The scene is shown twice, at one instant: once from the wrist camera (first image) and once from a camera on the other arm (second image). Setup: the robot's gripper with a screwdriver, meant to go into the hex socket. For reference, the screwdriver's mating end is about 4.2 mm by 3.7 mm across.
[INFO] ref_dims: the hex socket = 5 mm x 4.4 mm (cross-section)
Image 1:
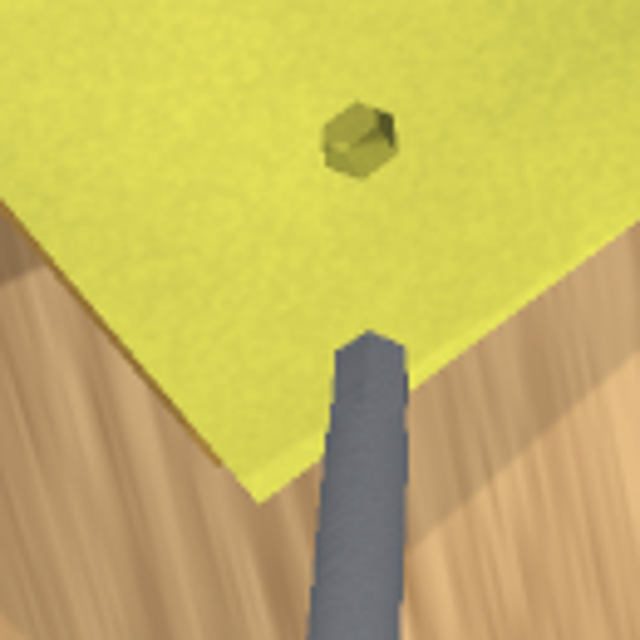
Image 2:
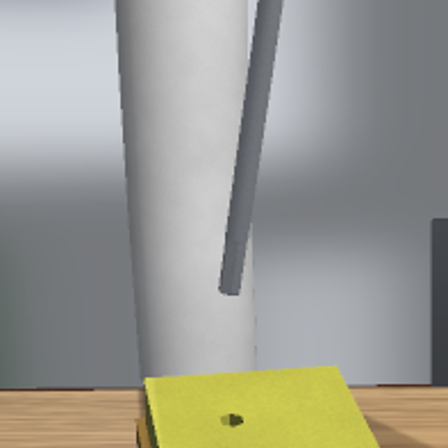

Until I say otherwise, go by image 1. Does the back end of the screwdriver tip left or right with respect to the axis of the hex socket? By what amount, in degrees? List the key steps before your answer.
Tip at (372, 365)
20 mm back along its center line: (361, 526)
If it were straight, that would be at (468, 529)
The difference has a component of 104.2 px left
At about 20.28 px/mm, that's 104.2 / 20.28 = 5.1 mm
Its back end leans asin(5.1 / 20) = 15° that way, so its tip points right
Final answer: left, 15°
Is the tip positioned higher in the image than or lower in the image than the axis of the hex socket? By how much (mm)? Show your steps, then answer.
Tip at (372, 365), hex socket at (359, 141)
Gap along the axis ≈ 24.3 mm
Pushed straight in, it lands at (276, 202)
Its miss has a component of 56.3 px down in the image
Scale that way ≈ 15.97 px/mm
Offset = 56.3 / 15.97 = 3.5 mm
Final answer: lower, 3.5 mm
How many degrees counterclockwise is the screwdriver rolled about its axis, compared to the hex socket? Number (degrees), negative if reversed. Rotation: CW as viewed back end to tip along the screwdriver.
-1
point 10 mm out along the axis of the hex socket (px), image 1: (400, 201)
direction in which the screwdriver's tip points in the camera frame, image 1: [0.09, -0.41, 0.91]
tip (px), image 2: (228, 293)
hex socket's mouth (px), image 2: (231, 420)
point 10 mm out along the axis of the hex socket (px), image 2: (232, 376)
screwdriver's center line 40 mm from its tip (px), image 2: (261, 61)
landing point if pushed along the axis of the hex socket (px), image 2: (226, 404)
